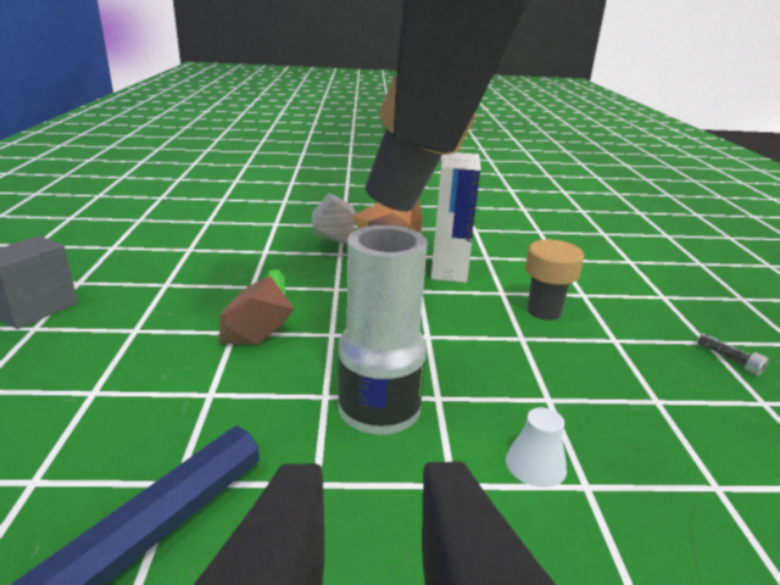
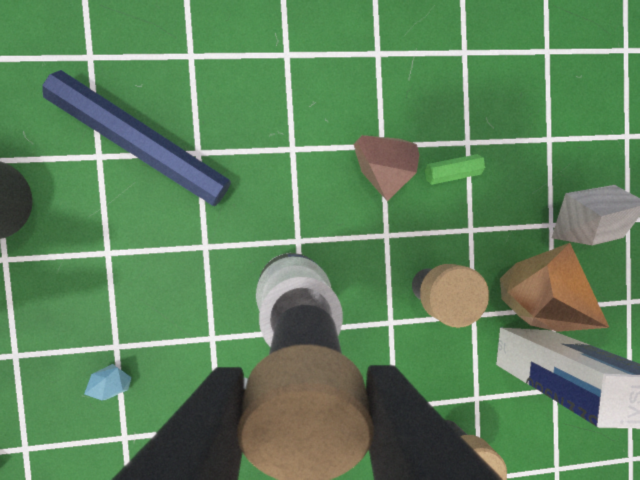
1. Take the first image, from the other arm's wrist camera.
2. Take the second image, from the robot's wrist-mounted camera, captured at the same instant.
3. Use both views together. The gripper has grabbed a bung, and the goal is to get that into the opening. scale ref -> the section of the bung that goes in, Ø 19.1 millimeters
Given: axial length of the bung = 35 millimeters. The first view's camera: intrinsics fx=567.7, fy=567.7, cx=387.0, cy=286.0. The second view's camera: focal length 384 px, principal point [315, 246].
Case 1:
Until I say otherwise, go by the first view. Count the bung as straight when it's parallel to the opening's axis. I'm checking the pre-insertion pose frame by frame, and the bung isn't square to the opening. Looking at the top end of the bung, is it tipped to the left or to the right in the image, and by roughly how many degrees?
To the right, about 20°
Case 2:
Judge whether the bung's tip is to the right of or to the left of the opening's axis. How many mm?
0.0 mm
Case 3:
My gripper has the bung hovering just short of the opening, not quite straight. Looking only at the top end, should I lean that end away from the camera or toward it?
Away from the camera.
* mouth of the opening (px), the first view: [387, 240]
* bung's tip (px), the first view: [389, 196]
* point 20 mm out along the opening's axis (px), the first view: [390, 182]
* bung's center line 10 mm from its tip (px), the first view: [401, 169]
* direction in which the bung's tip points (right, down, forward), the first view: [-0.38, 0.77, 0.51]
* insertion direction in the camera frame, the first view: [-0.04, 0.88, 0.47]
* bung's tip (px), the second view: [305, 331]
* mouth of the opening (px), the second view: [301, 318]
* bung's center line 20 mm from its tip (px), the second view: [305, 382]
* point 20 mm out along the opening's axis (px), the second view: [306, 336]
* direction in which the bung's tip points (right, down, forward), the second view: [-0.03, -0.39, 0.92]
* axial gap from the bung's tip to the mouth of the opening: 15.1 mm
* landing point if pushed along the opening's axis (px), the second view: [301, 318]
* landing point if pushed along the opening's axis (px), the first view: [387, 240]
